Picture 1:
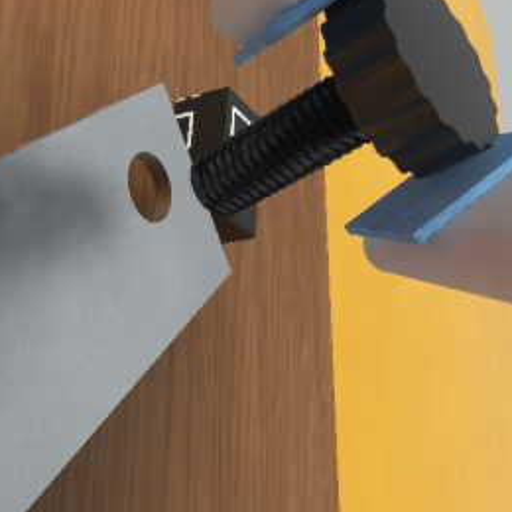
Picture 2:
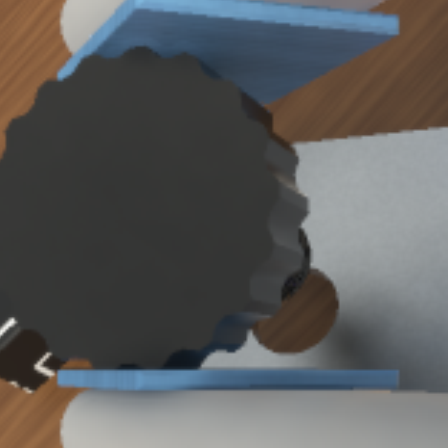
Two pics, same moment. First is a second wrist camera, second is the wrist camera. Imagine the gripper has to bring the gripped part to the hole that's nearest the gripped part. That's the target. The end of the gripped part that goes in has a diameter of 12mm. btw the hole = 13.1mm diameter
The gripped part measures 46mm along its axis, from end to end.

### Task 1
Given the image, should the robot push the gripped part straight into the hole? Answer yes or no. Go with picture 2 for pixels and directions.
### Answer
No. Swing the gripped part's tail end 3° left and 18° up in the image, pivoting on its tip. Move the gripped part 2 mm left and 2 mm down in the image. Then slide it straight in.

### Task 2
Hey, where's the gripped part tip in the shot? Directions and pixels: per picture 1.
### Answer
(214, 187)

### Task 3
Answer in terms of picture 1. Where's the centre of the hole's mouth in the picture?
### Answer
(150, 187)

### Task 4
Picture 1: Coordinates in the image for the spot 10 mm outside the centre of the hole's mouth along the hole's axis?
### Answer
(197, 177)

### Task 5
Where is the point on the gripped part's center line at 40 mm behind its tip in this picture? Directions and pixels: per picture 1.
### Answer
(406, 75)

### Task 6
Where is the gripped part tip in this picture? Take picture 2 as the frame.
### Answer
(267, 259)

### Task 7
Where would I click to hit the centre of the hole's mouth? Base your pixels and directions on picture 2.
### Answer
(292, 309)

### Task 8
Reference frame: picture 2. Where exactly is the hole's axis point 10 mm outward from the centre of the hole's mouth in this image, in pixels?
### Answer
(265, 283)

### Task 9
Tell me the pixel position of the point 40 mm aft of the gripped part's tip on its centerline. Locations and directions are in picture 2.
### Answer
(147, 219)

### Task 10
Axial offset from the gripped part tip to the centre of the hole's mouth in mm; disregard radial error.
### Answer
13 mm

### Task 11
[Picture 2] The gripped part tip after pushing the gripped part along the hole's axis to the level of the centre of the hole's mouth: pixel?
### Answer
(302, 295)

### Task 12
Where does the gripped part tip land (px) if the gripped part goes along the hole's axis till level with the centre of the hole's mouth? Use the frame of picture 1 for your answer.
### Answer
(151, 200)

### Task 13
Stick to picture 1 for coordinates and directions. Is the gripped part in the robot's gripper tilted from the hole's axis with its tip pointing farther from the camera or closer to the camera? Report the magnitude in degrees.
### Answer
farther, 11°

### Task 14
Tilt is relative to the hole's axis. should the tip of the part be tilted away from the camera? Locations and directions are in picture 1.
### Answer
no
